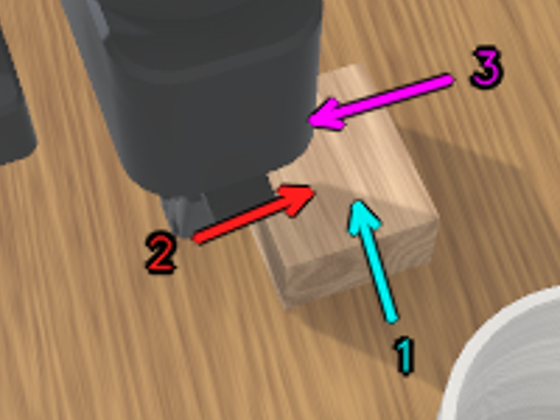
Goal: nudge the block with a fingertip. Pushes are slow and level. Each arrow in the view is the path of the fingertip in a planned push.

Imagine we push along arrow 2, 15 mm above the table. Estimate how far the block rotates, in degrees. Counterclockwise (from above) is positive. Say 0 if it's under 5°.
0
